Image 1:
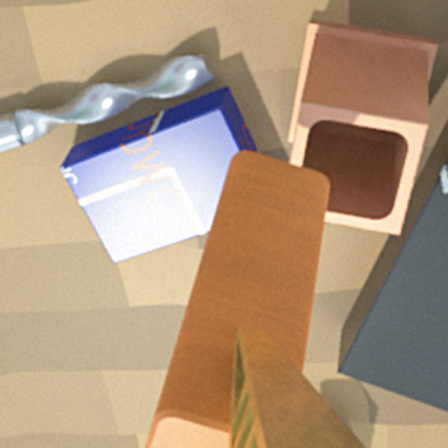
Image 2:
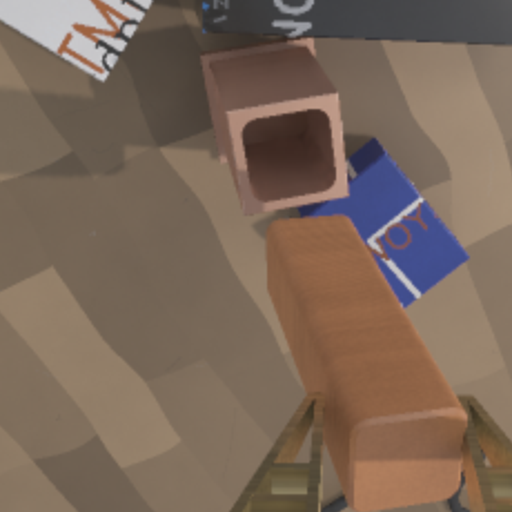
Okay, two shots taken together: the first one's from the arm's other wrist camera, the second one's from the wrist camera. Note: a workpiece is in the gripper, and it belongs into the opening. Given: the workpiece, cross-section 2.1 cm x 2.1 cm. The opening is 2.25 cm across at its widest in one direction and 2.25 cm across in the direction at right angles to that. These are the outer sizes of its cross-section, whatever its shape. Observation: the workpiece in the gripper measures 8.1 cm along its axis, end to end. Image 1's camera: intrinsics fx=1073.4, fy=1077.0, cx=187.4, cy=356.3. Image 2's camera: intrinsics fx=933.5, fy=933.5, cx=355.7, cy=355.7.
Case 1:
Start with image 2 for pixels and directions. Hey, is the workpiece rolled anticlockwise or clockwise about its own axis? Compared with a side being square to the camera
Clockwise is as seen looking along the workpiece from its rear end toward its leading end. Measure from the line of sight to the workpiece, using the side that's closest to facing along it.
Clockwise
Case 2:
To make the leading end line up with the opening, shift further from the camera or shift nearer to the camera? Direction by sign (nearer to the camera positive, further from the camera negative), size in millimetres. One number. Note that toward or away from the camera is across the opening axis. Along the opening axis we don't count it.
15
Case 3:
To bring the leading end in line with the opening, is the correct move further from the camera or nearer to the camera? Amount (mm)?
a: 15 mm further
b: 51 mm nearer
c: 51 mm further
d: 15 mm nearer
d
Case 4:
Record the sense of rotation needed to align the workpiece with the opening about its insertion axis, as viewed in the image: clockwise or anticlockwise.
anticlockwise
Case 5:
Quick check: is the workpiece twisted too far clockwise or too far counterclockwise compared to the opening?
clockwise
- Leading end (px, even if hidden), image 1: [270, 202]
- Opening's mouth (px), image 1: [351, 171]
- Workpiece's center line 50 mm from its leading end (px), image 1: [237, 350]
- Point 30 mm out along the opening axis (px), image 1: [343, 239]
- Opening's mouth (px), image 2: [290, 156]
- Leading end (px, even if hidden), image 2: [308, 255]
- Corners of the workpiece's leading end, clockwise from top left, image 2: [268, 222], [348, 215], [345, 286], [269, 293]
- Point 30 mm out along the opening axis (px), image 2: [312, 205]
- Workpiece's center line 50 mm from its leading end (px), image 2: [362, 367]
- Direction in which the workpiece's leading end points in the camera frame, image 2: [-0.26, -0.54, 0.80]
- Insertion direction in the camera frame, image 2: [-0.23, -0.54, 0.81]
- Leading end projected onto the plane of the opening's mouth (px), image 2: [292, 214]
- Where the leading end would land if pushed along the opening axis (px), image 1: [282, 152]
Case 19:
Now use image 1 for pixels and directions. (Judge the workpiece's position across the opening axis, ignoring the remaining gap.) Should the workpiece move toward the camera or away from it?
away
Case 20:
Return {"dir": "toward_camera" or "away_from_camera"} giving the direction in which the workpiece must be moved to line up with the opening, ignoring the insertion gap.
{"dir": "away_from_camera"}
